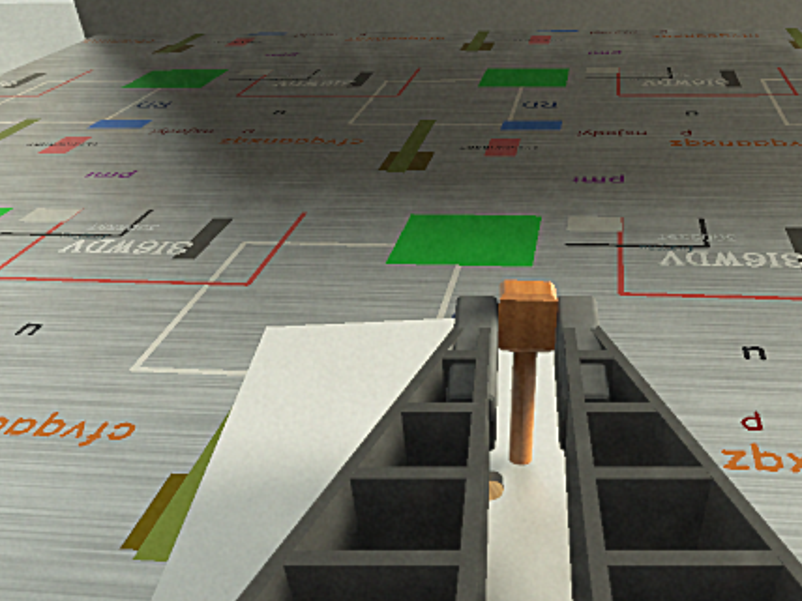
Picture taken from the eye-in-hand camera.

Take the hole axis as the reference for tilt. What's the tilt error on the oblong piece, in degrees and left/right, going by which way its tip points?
5° left

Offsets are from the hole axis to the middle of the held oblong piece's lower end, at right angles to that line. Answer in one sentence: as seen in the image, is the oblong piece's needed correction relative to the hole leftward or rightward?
Its needed correction is leftward.

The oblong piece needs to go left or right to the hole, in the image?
Left

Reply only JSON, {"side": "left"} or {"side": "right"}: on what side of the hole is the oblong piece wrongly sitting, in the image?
{"side": "right"}

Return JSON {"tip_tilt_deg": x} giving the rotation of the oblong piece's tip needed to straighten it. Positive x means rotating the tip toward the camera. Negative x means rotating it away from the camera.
{"tip_tilt_deg": -13}

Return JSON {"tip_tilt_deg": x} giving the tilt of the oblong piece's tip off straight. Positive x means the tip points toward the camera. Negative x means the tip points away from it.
{"tip_tilt_deg": 13}

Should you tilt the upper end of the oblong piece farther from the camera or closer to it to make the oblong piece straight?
closer

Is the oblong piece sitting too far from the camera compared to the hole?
Yes

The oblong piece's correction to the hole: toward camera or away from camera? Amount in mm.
Toward camera, 5.1 mm.
